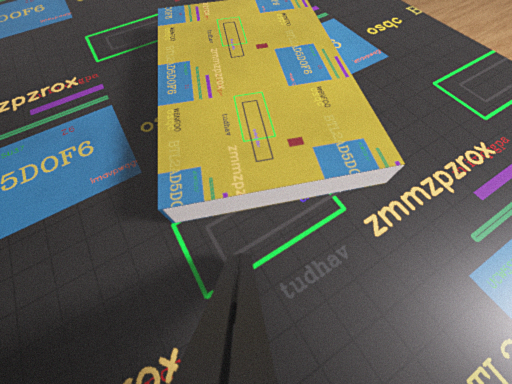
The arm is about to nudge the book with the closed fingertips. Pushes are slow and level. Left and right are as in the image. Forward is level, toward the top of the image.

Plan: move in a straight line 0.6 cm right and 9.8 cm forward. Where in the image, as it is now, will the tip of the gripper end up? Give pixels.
(252, 121)

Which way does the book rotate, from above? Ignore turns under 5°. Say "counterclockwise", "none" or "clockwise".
none
